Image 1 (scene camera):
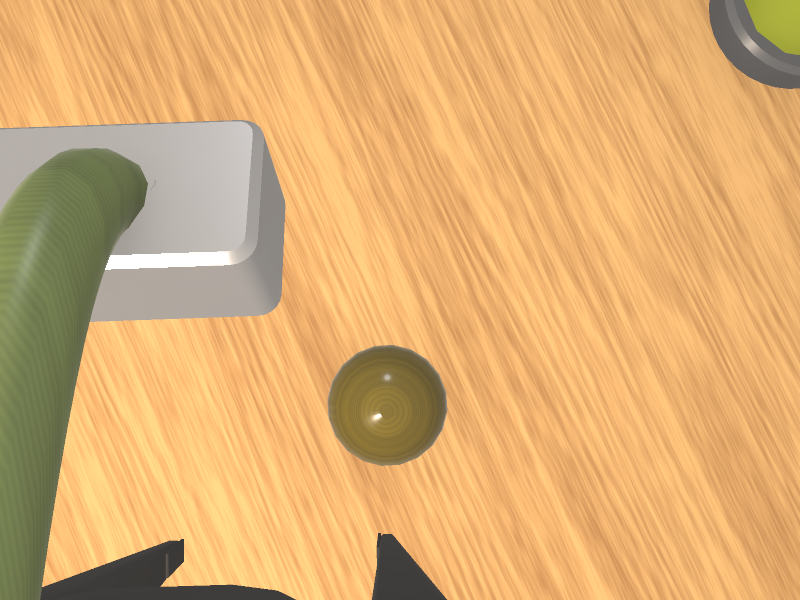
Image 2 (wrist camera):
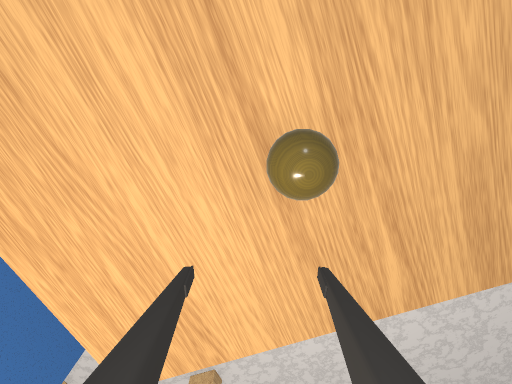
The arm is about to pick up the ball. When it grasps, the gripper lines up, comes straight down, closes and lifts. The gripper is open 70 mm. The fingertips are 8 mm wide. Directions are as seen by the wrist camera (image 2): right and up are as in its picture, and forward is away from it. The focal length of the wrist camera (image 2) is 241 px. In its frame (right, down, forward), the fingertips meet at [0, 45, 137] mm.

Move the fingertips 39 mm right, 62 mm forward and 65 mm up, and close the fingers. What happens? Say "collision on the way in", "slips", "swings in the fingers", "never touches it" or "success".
success
